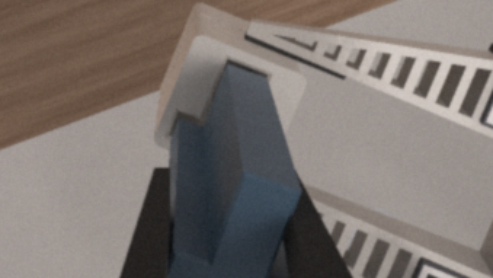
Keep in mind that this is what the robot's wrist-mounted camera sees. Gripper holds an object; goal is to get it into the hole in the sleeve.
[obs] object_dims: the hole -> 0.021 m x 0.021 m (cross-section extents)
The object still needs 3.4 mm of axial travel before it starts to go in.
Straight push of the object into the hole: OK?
Yes. It's lined up and straight, so slide it straight in.
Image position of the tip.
[230, 113]
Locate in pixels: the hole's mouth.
[229, 110]
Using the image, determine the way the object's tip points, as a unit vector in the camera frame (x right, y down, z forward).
[0.01, -0.10, 0.99]
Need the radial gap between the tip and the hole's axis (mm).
0 mm
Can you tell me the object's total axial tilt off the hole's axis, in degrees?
1°
